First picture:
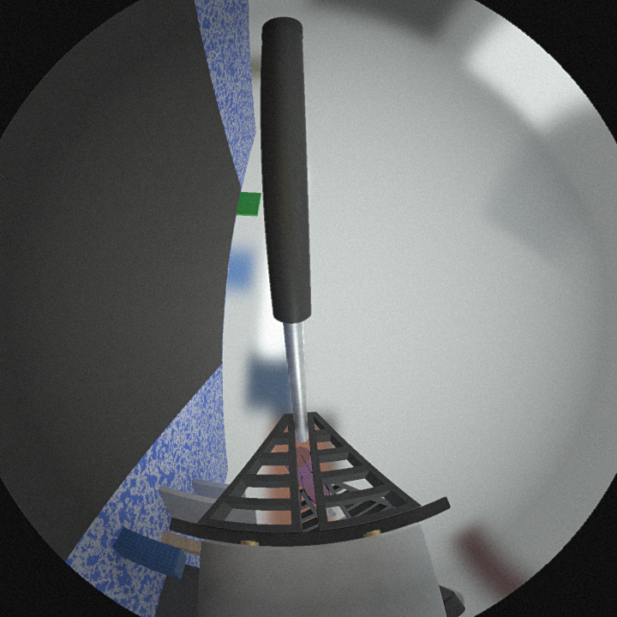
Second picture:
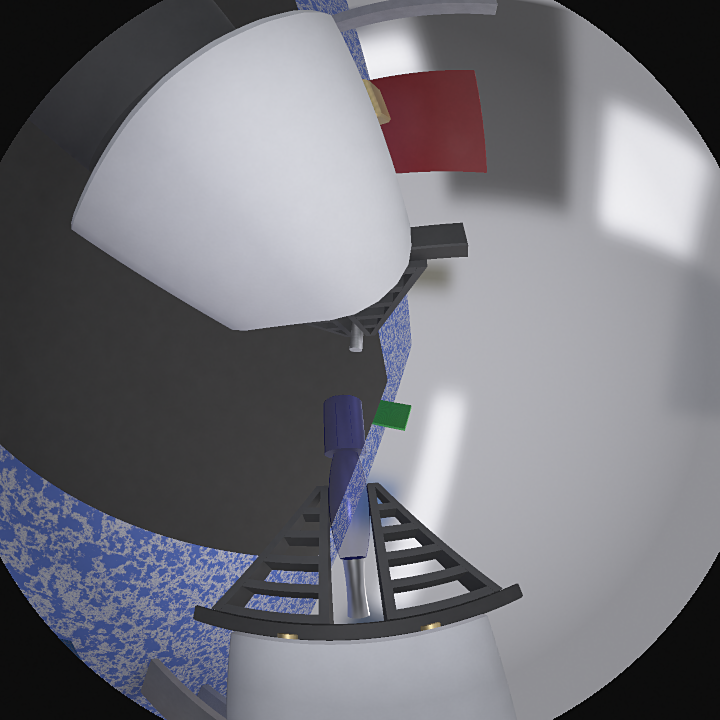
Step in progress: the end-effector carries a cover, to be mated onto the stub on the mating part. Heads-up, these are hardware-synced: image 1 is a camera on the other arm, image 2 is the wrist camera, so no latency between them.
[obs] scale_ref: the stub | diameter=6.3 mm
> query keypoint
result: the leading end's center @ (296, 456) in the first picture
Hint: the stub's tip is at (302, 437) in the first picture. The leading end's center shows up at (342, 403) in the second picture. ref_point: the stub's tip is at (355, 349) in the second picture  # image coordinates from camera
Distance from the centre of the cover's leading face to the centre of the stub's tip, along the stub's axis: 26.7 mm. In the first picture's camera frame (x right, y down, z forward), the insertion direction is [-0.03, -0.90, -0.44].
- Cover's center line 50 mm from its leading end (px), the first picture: (318, 492)
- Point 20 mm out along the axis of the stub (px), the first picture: (303, 453)
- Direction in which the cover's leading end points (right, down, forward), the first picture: [-0.30, -0.93, -0.20]
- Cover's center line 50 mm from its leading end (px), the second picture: (349, 510)
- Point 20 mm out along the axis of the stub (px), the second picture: (352, 389)
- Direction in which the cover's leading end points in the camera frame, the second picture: [-0.08, -0.80, 0.60]
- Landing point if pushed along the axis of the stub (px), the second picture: (347, 351)
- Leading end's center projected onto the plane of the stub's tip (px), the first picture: (292, 436)
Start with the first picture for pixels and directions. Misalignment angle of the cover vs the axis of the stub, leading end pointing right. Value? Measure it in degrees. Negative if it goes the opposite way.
-13.5
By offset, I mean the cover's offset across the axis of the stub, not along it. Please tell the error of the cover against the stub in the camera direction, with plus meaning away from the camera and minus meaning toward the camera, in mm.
+1.2 mm
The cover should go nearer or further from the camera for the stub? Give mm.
Nearer, 1.2 mm.
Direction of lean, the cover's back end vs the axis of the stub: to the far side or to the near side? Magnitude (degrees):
Near side, 16.0°
